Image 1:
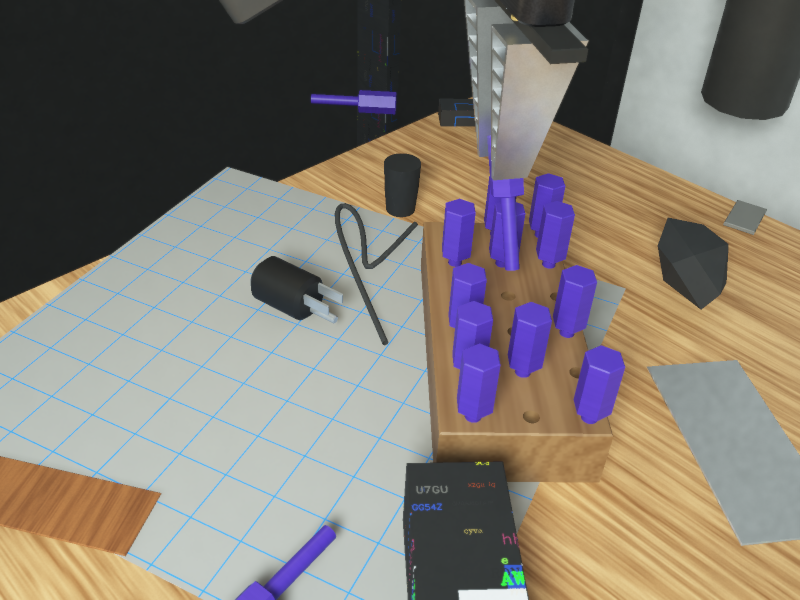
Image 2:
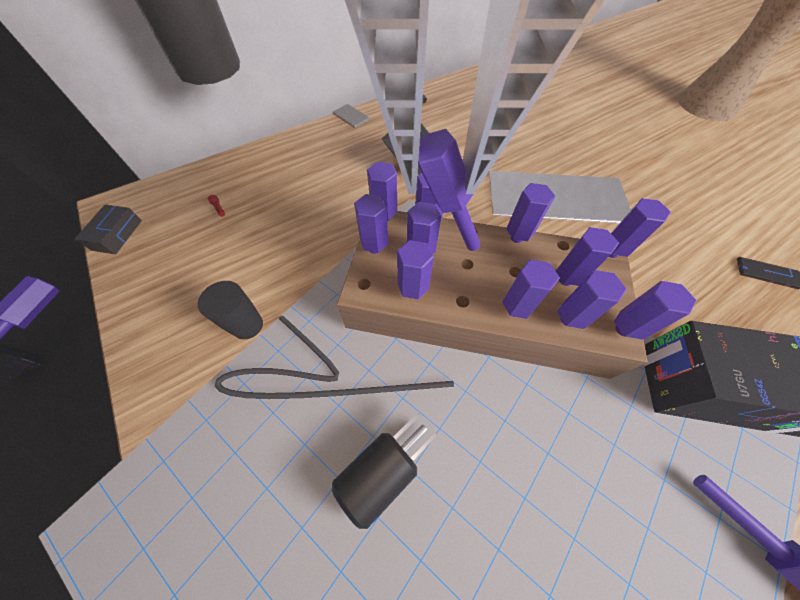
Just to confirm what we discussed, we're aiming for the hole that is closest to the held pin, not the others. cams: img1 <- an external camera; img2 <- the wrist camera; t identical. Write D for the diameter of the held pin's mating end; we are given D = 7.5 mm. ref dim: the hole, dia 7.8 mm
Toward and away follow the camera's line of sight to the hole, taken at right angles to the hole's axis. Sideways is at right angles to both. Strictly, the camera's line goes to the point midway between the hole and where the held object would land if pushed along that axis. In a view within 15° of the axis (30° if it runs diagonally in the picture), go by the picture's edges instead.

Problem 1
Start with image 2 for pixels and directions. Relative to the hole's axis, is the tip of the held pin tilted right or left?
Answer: Right
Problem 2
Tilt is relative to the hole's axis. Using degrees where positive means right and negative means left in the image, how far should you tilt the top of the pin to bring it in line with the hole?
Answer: 22°
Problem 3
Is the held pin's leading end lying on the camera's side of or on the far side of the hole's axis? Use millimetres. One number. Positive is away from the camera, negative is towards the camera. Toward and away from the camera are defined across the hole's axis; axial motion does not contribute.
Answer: -0.1
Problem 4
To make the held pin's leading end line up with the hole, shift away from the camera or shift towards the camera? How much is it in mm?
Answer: Away, 0.1 mm
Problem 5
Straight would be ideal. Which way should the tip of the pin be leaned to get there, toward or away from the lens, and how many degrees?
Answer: Toward the lens, 11°
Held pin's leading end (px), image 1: x=512, y=268
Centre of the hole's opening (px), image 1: x=508, y=296
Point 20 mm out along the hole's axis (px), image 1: x=512, y=266
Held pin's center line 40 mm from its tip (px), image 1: x=507, y=193
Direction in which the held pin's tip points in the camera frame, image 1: [0.10, 0.96, 0.28]
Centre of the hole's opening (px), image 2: x=467, y=264
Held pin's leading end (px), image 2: x=473, y=245
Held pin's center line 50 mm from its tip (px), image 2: x=447, y=181
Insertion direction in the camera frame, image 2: [0.00, 0.49, 0.87]
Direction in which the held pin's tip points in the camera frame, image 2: [0.41, 0.40, 0.82]
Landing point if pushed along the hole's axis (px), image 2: x=467, y=264
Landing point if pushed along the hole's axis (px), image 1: x=508, y=295
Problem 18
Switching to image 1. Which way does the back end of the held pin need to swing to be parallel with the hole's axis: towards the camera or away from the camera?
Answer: Towards
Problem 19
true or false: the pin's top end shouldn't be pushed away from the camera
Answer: true
